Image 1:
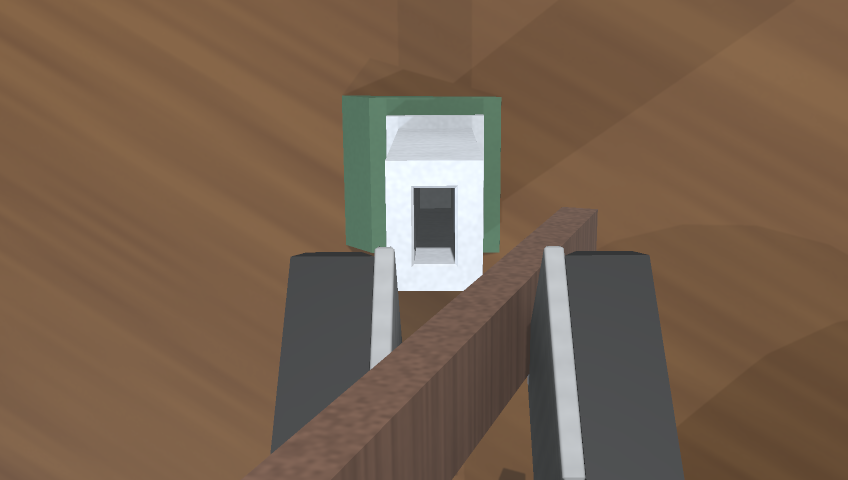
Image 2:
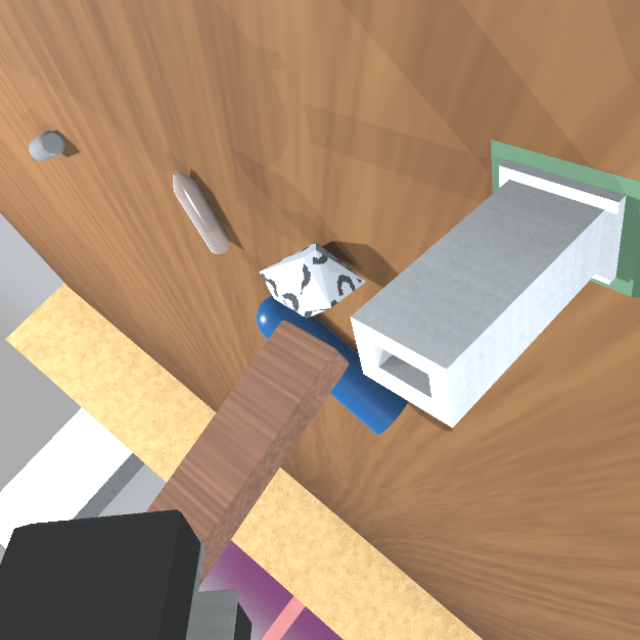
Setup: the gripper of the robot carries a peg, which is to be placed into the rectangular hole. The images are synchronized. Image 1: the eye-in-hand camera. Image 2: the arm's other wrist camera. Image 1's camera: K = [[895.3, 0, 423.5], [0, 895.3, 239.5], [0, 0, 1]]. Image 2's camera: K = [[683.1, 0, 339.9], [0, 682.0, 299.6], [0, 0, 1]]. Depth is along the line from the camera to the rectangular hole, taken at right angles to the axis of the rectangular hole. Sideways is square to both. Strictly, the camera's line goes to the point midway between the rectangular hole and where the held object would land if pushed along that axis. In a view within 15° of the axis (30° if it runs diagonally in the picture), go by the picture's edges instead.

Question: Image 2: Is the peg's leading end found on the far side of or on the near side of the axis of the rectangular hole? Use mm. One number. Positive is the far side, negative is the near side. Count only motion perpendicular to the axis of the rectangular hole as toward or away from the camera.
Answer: -12.8
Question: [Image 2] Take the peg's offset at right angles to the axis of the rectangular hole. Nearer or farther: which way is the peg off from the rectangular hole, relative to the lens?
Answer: Nearer
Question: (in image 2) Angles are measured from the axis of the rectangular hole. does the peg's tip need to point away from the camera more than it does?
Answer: yes
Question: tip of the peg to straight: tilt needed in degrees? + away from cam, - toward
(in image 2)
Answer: +16°
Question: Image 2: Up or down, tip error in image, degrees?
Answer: Up 13°
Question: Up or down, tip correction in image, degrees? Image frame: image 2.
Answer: Down 13°
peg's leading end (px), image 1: (579, 244)
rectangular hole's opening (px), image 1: (434, 226)
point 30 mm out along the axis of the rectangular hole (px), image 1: (433, 295)
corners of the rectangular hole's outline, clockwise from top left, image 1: (413, 188), (455, 188), (455, 264), (414, 264)
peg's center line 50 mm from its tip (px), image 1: (401, 439)
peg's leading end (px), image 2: (316, 340)
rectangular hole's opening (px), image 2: (400, 371)
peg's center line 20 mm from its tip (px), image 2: (211, 491)
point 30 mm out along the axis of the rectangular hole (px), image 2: (235, 531)
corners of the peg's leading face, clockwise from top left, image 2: (283, 318), (336, 348), (350, 362), (298, 333)
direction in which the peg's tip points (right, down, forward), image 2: [0.56, -0.81, 0.19]
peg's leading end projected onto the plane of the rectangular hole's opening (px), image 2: (383, 283)
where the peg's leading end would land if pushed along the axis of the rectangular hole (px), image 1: (565, 223)
